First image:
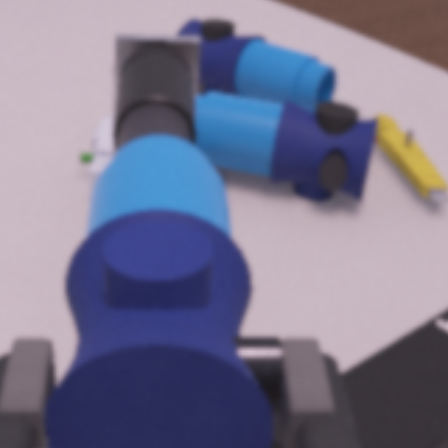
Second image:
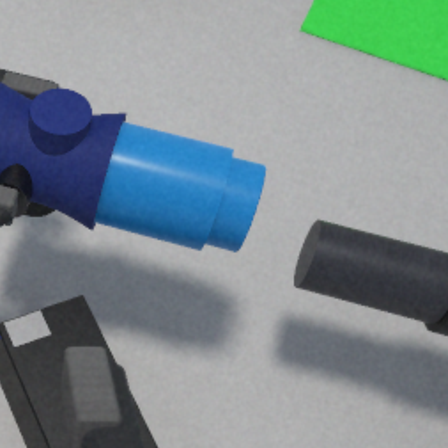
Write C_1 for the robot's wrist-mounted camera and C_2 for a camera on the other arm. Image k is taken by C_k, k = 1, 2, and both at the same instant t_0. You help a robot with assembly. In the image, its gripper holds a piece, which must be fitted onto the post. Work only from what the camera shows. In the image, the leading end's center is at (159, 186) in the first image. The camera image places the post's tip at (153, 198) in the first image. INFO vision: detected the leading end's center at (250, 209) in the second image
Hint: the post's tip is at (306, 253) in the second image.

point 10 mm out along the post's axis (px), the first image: (152, 221)
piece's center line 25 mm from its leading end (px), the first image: (158, 254)
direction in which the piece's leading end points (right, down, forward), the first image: [0.00, -0.61, 0.79]
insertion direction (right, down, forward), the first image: [0.00, -0.61, 0.79]
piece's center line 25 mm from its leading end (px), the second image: (151, 183)
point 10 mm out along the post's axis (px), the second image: (267, 243)
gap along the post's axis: 18.0 mm
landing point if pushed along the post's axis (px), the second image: (324, 228)
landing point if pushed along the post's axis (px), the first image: (159, 147)
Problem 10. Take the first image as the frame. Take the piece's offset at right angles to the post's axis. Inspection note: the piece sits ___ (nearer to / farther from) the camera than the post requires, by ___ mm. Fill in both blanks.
Nearer to, 12.8 mm
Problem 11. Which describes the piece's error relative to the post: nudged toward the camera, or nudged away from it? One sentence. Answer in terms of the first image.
It's nudged toward the camera.
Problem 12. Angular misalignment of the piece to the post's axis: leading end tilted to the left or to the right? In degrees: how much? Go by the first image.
0°
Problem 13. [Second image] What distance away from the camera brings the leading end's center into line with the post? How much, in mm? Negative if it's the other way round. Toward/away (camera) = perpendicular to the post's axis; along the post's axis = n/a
10.7
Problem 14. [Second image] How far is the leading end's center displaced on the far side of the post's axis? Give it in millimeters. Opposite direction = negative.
-10.7
